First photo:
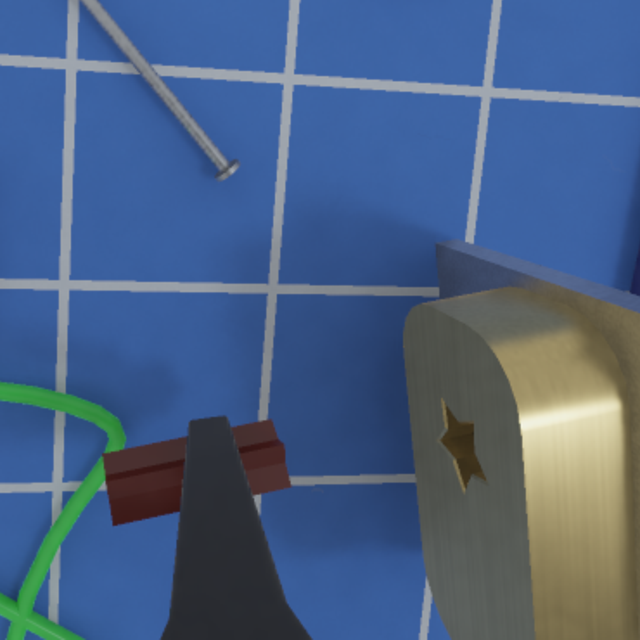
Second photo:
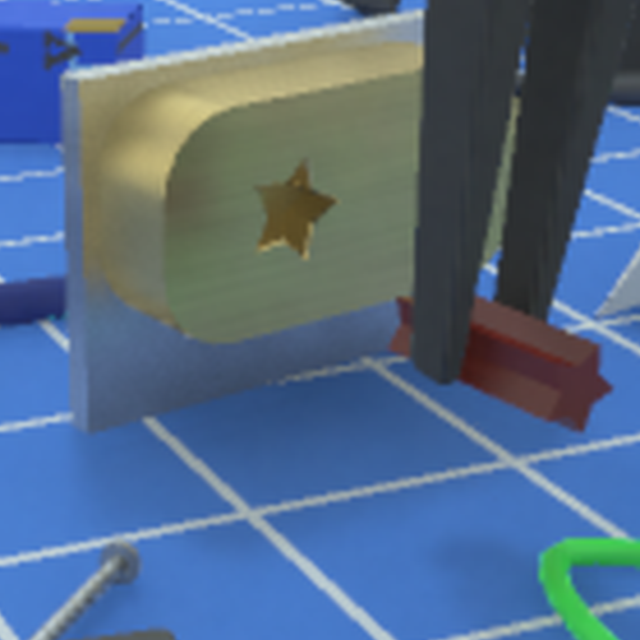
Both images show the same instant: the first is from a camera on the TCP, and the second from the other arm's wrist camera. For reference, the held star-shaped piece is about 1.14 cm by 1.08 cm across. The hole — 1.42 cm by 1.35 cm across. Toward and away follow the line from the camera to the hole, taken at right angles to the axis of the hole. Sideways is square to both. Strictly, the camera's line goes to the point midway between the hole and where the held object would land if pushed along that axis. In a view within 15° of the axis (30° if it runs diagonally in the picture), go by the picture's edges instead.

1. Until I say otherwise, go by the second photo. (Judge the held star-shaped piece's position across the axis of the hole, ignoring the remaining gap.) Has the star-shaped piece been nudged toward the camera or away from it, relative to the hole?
Away from it
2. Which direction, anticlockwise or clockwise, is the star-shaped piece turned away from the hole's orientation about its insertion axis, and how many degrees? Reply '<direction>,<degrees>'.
clockwise,10
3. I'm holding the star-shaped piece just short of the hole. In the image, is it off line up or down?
down
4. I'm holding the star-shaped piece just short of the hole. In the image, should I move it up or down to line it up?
up
